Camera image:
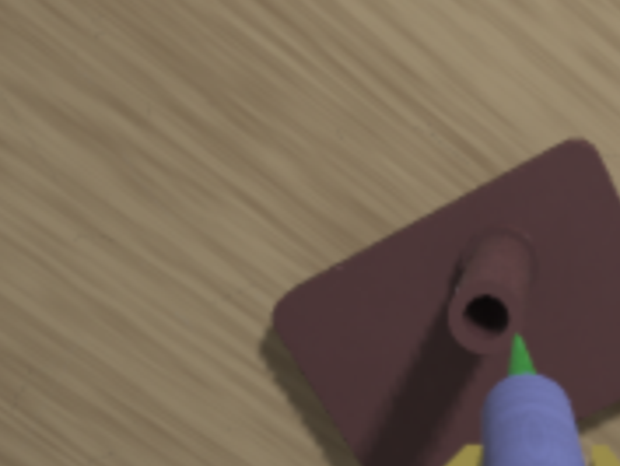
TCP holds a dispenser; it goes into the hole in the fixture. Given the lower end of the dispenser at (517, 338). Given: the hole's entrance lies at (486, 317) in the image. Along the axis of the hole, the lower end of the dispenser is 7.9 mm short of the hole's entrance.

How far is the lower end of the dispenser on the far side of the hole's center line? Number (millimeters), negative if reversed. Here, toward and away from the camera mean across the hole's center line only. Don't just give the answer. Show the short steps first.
Tip at (517, 338), hole at (486, 317)
Gap along the axis ≈ 7.9 mm
Pushed straight in, it lands at (518, 328)
Its miss has a component of 4.0 px away from the camera
Scale that way ≈ 4.48 px/mm
Offset = 4.0 / 4.48 = 0.9 mm
Answer: 0.9

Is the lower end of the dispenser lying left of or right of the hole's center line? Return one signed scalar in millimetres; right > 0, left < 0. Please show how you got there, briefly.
Tip at (517, 338), hole at (486, 317)
Gap along the axis ≈ 7.9 mm
Pushed straight in, it lands at (518, 328)
Its miss has a component of 34.4 px right
Scale that way ≈ 4.63 px/mm
Offset = 34.4 / 4.63 = 7.4 mm
Answer: 7.4

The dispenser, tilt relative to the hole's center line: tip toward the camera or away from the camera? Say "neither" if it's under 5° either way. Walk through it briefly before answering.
If it were straight, the dispenser would be seen about 16° from end-on
It's seen about 14° from end-on
Its tail end leans 16 - 14 = 2° toward the camera, so its tip points away from the camera
Answer: neither

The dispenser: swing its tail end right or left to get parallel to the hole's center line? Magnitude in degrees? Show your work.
Tip at (517, 338)
50 mm back along its center line: (526, 412)
If it were straight, that would be at (504, 421)
The difference has a component of 19.0 px right
At about 6.09 px/mm, that's 19.0 / 6.09 = 3.1 mm
Its tail end leans asin(3.1 / 50) = 4° that way, so its tip points left
Answer: Left, 4°

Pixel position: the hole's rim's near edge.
(490, 295)

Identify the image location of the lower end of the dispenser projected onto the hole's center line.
(483, 327)
